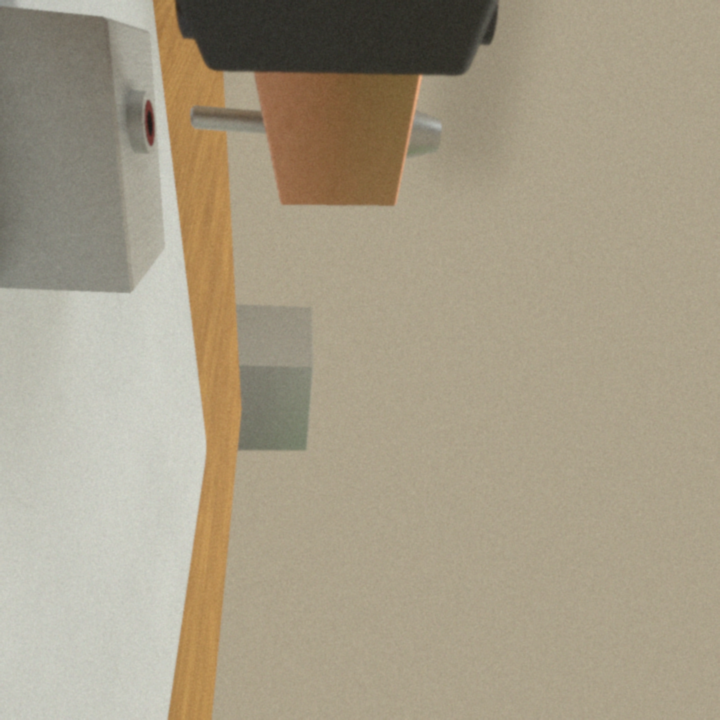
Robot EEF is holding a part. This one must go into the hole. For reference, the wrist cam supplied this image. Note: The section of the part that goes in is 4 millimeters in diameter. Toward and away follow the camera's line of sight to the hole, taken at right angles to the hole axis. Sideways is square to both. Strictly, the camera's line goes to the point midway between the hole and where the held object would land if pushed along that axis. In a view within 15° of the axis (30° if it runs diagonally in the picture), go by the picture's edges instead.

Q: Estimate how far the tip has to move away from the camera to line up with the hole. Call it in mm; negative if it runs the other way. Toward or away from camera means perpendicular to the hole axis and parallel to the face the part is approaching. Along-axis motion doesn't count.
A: 1.4
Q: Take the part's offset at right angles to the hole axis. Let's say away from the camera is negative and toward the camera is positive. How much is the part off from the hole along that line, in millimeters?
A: +1.4 mm
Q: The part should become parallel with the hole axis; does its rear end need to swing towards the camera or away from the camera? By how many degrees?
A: 1° towards
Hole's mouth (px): [149, 123]
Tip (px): [191, 116]
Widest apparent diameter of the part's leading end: 16 px
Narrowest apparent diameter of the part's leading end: 2 px
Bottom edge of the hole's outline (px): [150, 136]
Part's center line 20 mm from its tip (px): [300, 125]
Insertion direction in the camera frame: [-0.99, -0.03, -0.13]
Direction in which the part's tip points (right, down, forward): [-0.99, -0.02, -0.14]
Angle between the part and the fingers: 96°
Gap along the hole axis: 7.8 mm
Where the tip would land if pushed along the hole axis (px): [147, 113]
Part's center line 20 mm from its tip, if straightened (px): [300, 125]
